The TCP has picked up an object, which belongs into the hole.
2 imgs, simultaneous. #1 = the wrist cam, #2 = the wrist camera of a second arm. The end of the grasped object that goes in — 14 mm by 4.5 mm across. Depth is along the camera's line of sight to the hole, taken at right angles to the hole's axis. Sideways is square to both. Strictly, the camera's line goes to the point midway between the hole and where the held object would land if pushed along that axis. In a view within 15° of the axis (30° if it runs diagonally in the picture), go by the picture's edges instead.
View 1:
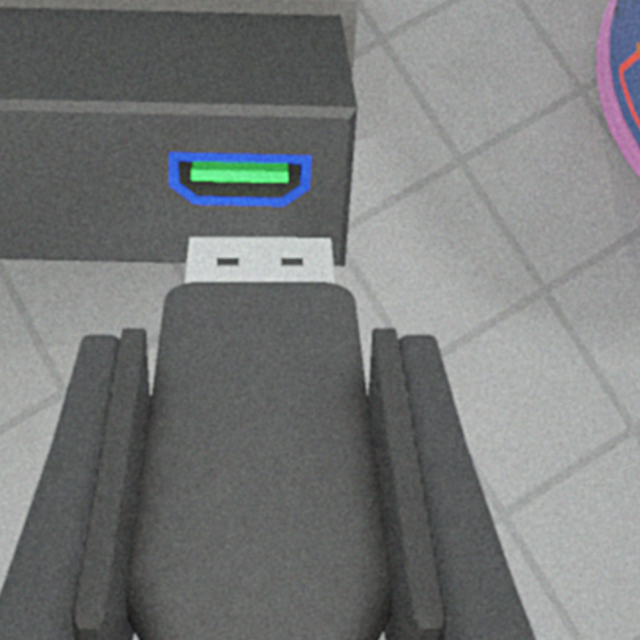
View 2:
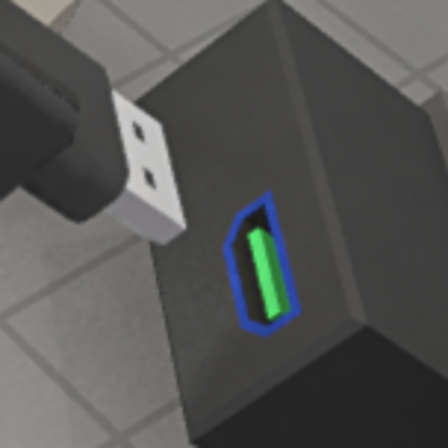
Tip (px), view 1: (260, 255)
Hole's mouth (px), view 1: (239, 179)
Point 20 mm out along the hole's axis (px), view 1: (236, 284)
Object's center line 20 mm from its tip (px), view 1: (259, 394)
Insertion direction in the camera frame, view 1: [0.00, -0.45, 0.89]
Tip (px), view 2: (156, 190)
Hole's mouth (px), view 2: (258, 269)
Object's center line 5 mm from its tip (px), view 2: (120, 165)
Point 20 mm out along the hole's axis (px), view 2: (122, 176)
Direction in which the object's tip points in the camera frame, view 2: [0.69, 0.46, 0.56]
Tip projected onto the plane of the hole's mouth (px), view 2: (280, 274)
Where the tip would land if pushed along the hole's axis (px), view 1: (259, 163)
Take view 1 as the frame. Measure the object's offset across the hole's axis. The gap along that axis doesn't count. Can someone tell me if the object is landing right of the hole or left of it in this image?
It's landing right of it.
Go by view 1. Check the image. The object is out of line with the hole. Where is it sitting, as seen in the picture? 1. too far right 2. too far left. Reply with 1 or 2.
1
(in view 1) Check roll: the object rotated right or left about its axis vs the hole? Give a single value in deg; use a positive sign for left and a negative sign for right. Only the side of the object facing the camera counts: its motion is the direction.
+1
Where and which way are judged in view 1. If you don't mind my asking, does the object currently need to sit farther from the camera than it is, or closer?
farther
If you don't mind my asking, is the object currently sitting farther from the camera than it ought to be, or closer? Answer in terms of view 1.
closer
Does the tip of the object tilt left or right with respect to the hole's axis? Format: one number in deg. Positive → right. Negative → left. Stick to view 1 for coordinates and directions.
0
